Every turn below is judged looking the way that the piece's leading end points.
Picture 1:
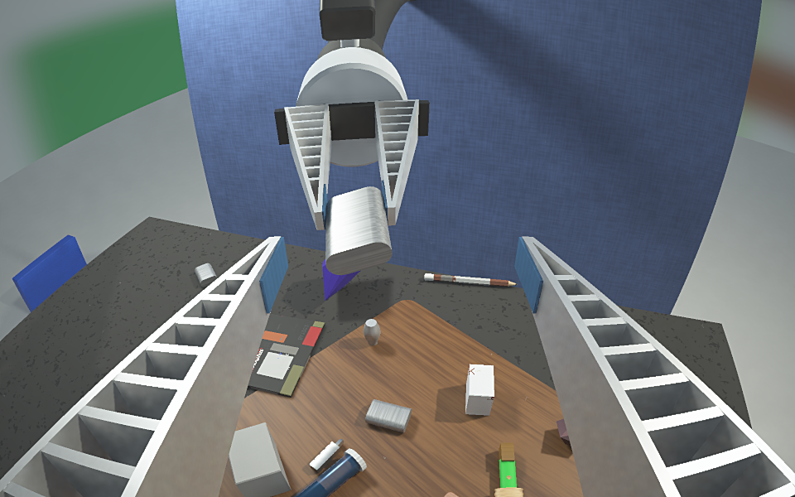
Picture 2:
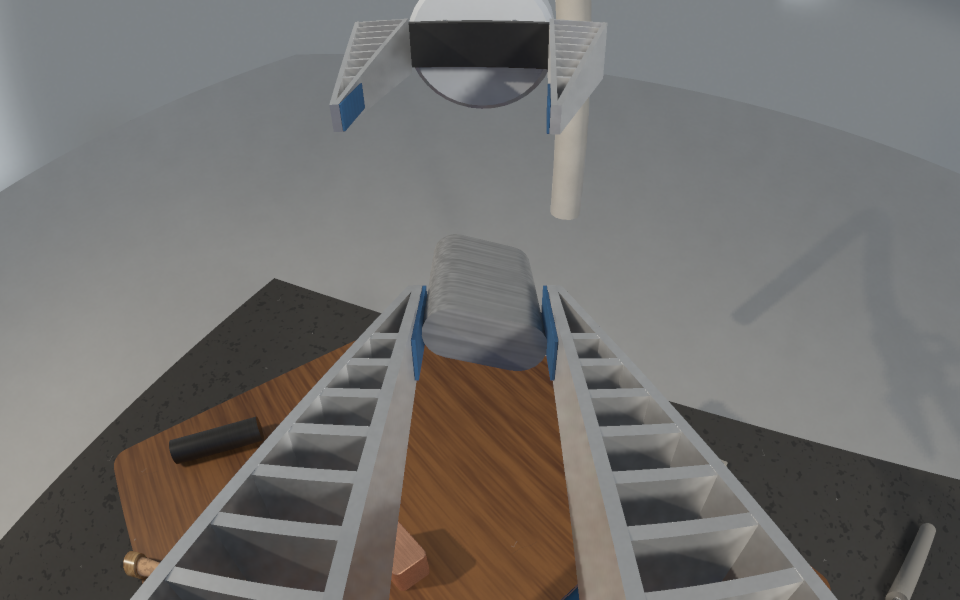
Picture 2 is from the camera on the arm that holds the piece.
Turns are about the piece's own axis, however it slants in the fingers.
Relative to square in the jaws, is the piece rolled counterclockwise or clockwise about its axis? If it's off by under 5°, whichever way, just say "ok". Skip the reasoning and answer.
clockwise
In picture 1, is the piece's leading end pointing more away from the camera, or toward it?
toward
